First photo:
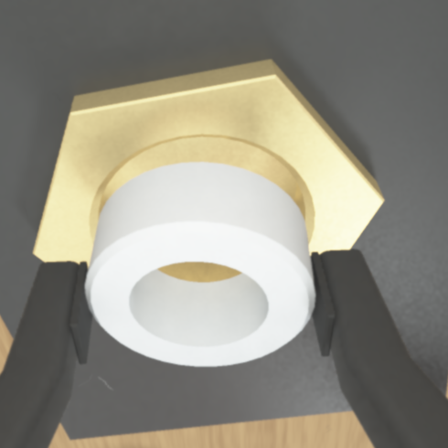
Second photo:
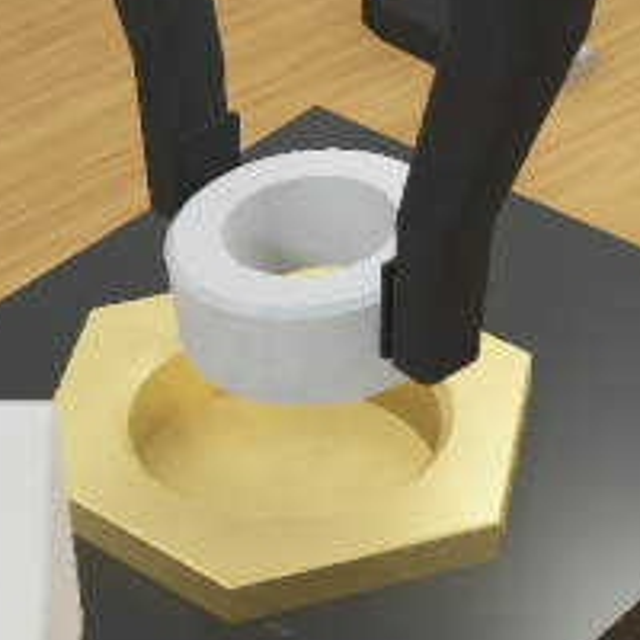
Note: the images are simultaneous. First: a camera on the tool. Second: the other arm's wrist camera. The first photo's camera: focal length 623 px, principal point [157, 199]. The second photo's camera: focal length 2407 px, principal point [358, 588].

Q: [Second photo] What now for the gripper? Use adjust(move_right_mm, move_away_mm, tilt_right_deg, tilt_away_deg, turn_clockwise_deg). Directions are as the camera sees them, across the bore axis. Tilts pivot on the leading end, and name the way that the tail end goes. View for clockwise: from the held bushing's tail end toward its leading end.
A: adjust(-5.2, -5.0, 6, 0, 0)
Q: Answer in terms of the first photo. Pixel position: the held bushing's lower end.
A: [200, 242]
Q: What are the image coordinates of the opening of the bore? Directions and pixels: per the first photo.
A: [201, 229]
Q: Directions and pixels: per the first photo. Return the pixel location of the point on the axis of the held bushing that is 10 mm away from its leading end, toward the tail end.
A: [198, 284]
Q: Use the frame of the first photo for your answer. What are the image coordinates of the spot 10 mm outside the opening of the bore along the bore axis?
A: [203, 263]
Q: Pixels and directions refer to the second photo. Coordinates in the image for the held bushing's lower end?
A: [321, 316]
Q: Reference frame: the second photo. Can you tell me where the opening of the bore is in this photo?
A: [284, 408]
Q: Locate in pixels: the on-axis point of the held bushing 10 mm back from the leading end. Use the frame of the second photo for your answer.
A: [313, 255]
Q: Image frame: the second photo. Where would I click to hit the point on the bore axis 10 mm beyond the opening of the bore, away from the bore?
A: [283, 349]
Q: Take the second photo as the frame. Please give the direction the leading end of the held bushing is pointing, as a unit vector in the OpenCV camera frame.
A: [0.10, 0.74, 0.67]
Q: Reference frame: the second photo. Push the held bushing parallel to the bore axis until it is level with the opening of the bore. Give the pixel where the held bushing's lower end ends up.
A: [322, 386]
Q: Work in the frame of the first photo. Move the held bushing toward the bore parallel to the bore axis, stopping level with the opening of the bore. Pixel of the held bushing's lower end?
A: [198, 202]
